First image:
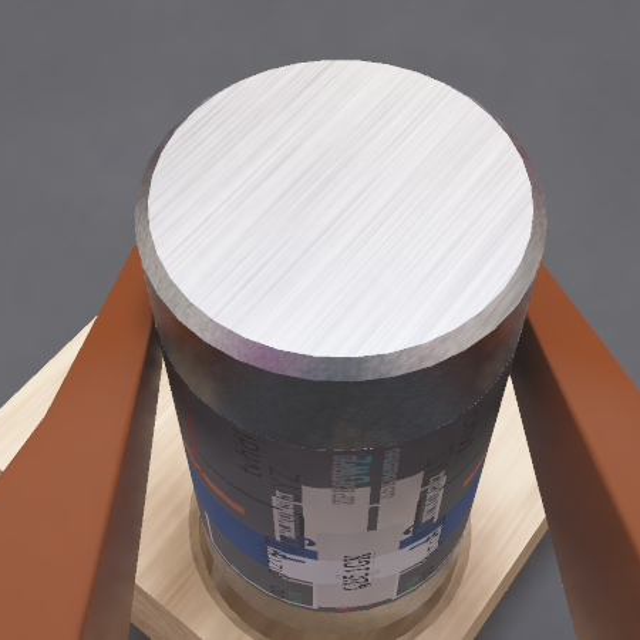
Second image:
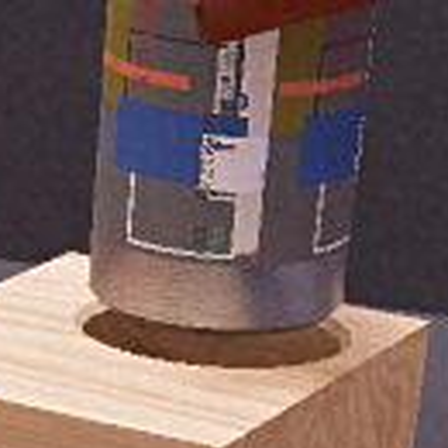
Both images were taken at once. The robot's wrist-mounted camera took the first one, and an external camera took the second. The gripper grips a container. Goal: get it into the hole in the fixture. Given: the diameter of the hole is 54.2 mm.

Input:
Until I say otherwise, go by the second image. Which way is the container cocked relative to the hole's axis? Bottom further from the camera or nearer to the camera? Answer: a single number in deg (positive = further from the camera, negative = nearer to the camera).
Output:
2
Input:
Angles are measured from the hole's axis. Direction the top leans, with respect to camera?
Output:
Toward the camera.
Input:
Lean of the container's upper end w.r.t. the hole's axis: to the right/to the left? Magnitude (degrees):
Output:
0°
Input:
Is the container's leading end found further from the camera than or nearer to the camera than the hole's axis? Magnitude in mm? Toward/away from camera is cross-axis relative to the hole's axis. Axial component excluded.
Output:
further, 0.4 mm
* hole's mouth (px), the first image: (329, 517)
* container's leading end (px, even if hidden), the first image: (332, 505)
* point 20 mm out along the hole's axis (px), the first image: (332, 477)
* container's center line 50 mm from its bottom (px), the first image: (334, 382)
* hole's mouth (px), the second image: (212, 327)
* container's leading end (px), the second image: (213, 299)
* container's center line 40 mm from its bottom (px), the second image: (231, 104)
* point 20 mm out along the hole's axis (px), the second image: (222, 231)
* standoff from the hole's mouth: 5.7 mm
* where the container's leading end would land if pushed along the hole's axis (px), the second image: (211, 326)
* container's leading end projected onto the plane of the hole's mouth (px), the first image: (331, 516)
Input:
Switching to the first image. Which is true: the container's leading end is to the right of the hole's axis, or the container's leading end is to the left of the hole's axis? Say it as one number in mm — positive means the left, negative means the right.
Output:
-0.4
